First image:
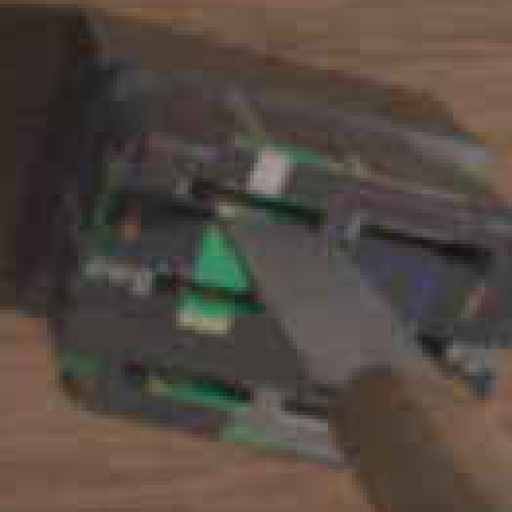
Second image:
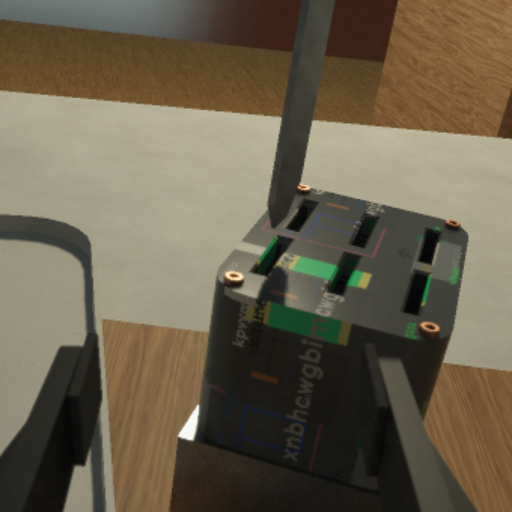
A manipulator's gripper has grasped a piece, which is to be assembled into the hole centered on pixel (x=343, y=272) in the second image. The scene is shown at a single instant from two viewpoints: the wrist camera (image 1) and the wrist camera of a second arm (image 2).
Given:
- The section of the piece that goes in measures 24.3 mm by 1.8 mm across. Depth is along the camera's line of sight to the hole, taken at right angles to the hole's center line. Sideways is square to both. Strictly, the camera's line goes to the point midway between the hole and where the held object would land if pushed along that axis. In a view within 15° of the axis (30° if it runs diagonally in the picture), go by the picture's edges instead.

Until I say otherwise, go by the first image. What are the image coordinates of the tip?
(269, 222)

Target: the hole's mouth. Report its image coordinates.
(219, 297)

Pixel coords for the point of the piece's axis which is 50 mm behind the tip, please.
(351, 342)

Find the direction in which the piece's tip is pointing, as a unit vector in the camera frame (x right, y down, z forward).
[-0.04, -0.46, 0.89]

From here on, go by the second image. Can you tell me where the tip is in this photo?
(279, 221)

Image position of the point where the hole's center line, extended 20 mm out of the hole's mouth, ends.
(360, 199)

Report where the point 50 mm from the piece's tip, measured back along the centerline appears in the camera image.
(316, 13)

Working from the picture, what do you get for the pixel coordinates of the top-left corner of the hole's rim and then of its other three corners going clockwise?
(345, 252), (359, 256), (341, 295), (326, 291)

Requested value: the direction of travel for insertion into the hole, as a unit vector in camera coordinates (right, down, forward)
[-0.14, 0.83, 0.54]

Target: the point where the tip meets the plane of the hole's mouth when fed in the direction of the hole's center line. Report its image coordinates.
(273, 253)

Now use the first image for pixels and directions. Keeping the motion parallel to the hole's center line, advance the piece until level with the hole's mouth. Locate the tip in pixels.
(259, 206)

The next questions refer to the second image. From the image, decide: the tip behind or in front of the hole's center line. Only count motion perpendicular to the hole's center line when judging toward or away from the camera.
Behind

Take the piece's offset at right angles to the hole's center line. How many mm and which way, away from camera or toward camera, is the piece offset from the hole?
3.7 mm away from the camera.

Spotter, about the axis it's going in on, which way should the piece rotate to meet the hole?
Counterclockwise

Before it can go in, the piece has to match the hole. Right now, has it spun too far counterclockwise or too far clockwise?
clockwise

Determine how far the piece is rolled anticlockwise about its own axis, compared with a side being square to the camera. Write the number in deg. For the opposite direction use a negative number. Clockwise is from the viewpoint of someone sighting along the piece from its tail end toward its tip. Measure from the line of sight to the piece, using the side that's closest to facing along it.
-14

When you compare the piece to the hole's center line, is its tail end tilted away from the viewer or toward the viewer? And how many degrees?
Away, 1 deg

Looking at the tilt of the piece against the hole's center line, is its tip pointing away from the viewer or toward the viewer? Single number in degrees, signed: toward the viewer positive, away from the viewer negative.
1
